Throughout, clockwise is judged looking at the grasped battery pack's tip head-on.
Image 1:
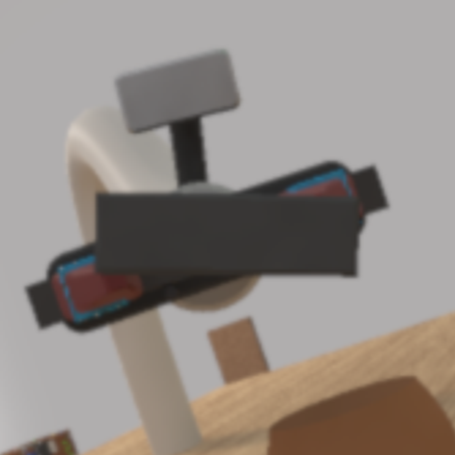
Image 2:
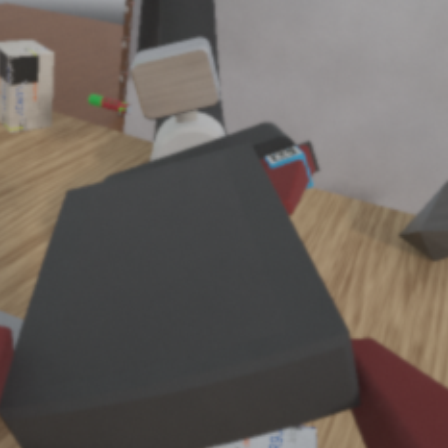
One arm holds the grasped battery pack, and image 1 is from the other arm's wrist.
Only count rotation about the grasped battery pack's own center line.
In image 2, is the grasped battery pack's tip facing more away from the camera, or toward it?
Away
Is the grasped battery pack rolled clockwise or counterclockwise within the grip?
Clockwise
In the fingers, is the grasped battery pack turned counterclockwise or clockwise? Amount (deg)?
Clockwise, 20°
